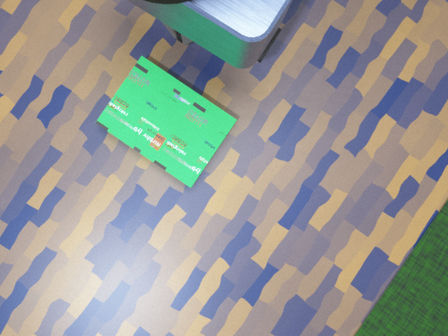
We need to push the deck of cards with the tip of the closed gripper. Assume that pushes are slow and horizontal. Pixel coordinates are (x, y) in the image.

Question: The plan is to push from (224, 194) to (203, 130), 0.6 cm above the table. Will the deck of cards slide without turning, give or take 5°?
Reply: No
